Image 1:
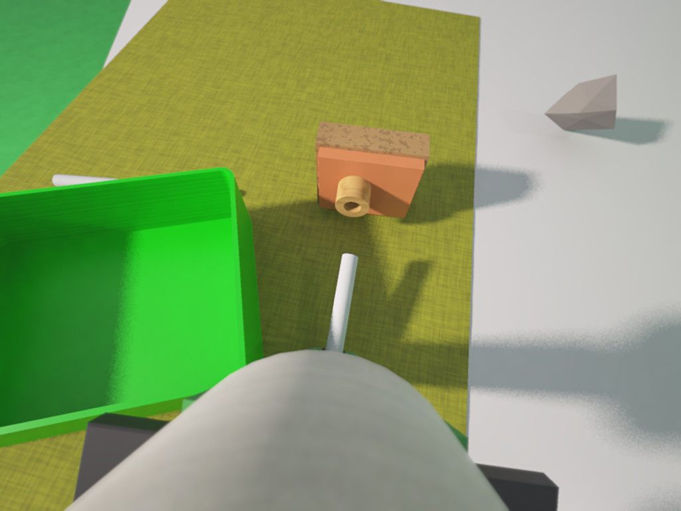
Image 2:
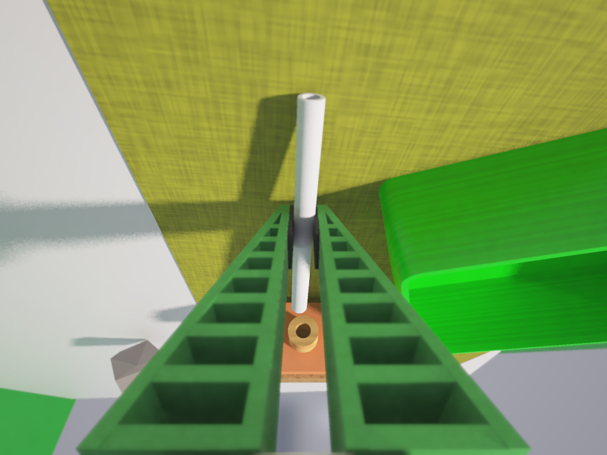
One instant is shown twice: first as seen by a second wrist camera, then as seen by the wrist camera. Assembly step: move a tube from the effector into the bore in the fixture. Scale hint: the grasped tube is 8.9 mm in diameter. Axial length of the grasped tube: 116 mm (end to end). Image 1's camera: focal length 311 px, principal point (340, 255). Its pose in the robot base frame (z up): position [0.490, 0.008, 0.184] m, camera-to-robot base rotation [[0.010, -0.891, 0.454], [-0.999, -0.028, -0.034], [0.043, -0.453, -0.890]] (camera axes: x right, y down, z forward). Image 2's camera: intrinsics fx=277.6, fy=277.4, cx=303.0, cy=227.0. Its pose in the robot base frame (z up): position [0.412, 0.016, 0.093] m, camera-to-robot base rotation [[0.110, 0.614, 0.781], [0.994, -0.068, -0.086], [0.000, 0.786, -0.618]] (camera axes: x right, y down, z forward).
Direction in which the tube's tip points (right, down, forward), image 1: [0.17, -0.95, 0.27]
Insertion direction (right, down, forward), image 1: [0.12, -0.88, 0.46]

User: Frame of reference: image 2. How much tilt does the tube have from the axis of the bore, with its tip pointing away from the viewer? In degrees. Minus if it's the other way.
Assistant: -11

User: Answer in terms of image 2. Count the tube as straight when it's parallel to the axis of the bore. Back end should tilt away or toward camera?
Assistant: toward
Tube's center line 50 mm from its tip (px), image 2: (302, 245)
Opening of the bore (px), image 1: (352, 207)
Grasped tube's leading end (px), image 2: (299, 306)

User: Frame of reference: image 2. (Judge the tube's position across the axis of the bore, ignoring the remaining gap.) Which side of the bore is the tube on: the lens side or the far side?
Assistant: the far side

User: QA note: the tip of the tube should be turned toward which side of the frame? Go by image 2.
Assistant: Right
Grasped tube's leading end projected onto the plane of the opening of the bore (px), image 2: (299, 324)

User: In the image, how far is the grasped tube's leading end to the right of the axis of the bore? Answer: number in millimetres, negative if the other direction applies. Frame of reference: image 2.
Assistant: -2.4

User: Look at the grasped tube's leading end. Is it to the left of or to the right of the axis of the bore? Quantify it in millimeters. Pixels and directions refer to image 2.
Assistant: Left, 2.4 mm
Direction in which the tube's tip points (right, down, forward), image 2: [-0.04, 0.76, 0.65]
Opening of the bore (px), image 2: (303, 330)
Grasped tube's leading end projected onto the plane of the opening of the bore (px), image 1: (355, 211)
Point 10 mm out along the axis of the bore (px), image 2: (303, 325)
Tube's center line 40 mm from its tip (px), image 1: (338, 328)
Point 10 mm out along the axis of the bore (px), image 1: (350, 221)
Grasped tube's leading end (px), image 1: (350, 256)

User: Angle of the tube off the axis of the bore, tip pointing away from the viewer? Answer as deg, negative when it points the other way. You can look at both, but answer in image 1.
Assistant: -11

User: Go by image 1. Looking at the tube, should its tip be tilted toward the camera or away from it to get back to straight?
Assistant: away
